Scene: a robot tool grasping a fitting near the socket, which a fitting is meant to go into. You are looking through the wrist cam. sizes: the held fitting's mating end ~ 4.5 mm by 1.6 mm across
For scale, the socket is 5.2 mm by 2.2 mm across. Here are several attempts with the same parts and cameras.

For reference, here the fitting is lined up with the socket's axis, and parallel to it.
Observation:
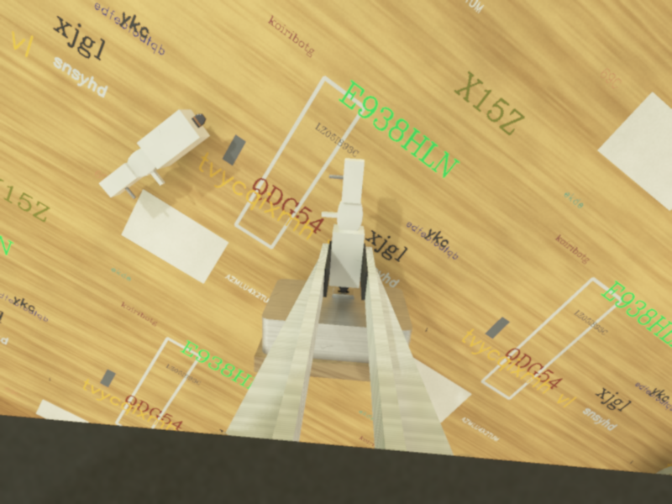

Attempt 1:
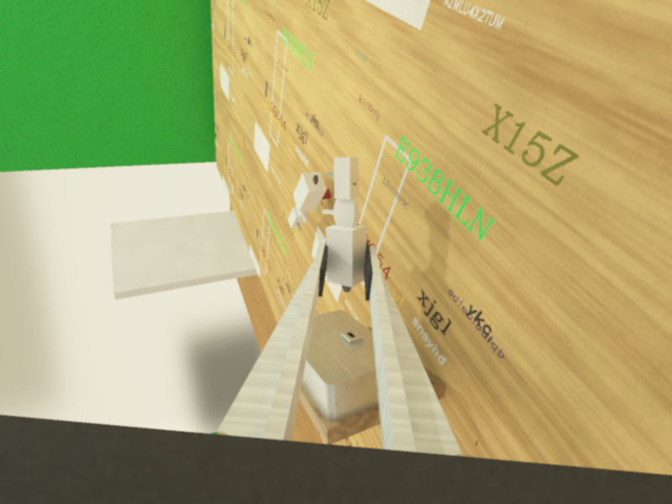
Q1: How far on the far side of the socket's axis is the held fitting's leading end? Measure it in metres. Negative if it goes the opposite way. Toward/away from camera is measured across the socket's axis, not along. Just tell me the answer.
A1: -0.0021
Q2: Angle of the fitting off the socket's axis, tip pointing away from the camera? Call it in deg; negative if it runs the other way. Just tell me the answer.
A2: -1
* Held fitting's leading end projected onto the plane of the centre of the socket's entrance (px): (348, 337)

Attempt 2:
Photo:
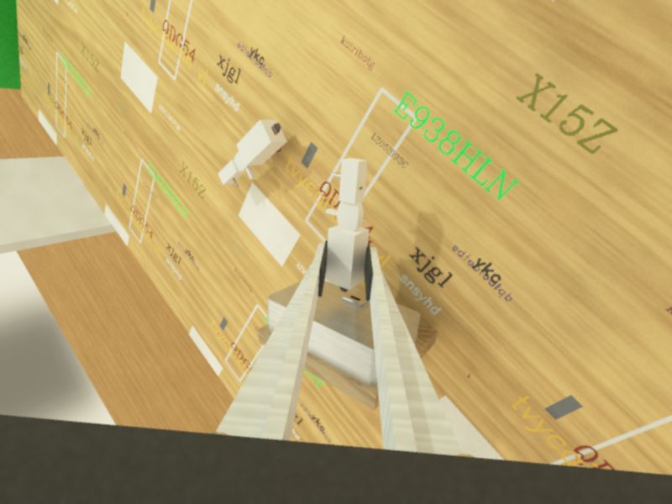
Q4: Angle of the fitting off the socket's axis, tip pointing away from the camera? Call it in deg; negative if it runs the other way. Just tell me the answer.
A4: 0
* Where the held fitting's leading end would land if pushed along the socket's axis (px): (343, 297)

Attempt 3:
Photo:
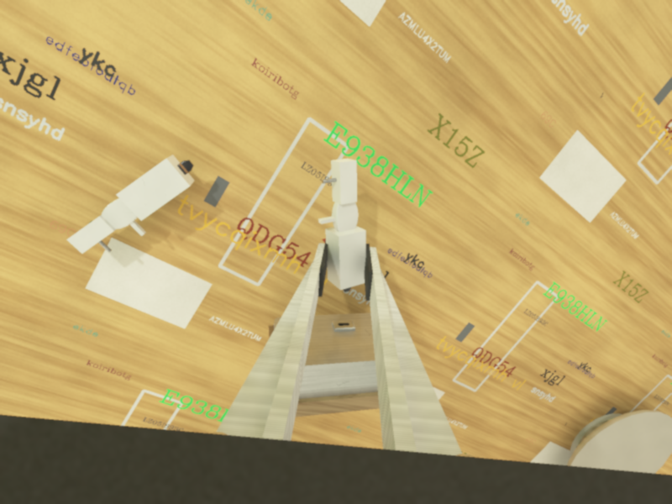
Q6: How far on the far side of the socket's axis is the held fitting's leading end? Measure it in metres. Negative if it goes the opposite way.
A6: -0.0001
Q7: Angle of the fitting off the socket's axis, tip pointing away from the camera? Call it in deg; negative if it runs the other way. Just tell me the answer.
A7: 2
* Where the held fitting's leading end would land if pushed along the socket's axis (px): (344, 324)

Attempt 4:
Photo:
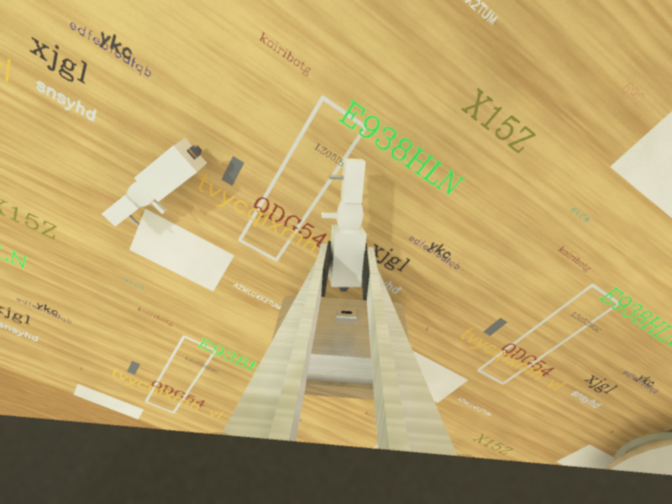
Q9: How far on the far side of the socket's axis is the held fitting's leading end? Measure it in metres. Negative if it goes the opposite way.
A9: -0.0008
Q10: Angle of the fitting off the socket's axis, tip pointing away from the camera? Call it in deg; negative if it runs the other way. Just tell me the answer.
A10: -11
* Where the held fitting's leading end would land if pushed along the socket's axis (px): (342, 313)

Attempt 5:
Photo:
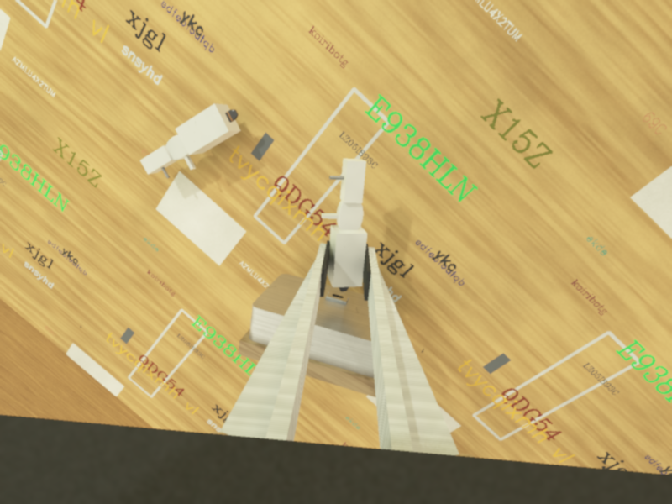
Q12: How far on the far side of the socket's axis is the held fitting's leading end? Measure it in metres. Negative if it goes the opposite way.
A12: -0.0029
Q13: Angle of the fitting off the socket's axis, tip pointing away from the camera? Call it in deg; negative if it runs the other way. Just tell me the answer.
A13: 0
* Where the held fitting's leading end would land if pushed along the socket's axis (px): (341, 300)

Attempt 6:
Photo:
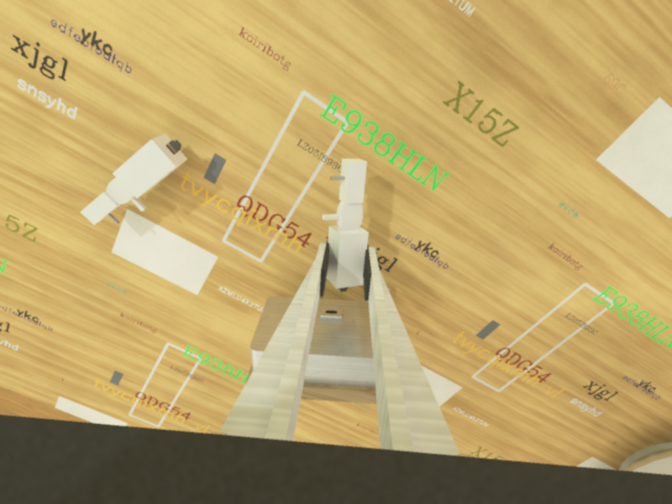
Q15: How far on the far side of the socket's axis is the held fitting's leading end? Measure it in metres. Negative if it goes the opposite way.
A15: 0.0031
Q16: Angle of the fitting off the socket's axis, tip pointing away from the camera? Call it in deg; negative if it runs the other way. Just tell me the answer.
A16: -8
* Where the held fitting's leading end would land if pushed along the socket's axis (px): (342, 308)

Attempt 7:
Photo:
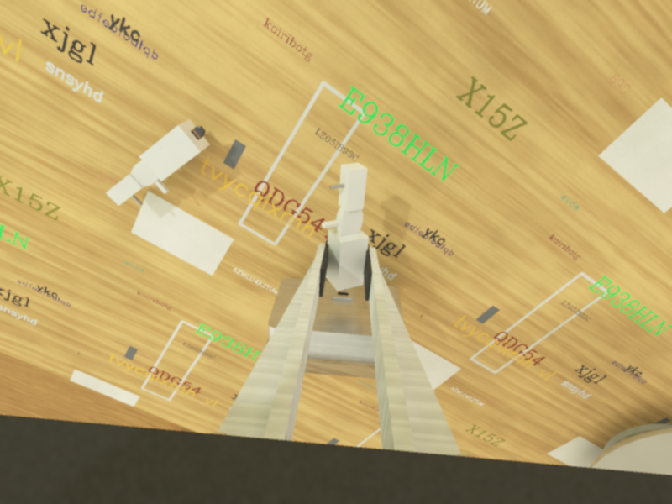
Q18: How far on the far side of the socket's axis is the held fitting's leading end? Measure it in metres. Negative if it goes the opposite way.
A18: -0.0061
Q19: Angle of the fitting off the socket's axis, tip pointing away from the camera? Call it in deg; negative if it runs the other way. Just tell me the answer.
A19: 0
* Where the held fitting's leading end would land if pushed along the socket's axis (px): (342, 302)
